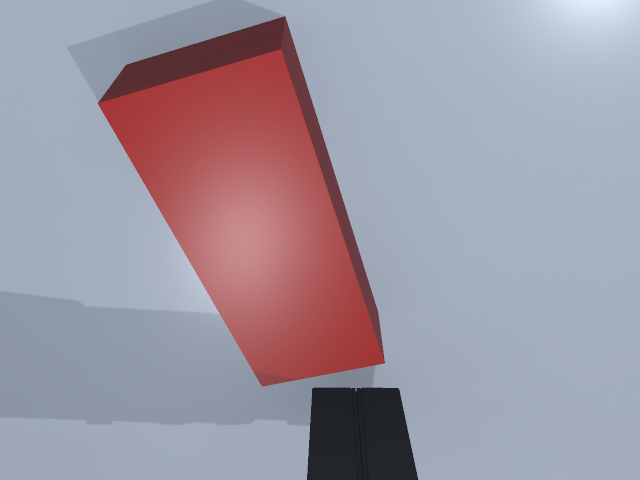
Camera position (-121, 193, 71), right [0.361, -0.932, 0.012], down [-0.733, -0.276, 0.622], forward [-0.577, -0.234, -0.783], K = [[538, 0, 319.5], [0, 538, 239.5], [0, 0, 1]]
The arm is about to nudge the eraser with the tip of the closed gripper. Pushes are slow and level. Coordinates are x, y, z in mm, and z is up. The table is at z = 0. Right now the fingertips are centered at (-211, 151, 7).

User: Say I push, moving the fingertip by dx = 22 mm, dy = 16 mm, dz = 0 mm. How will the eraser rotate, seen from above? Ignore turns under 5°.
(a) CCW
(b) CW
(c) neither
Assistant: c

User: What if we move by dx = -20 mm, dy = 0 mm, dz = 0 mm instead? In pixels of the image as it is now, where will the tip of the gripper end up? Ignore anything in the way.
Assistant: (317, 469)
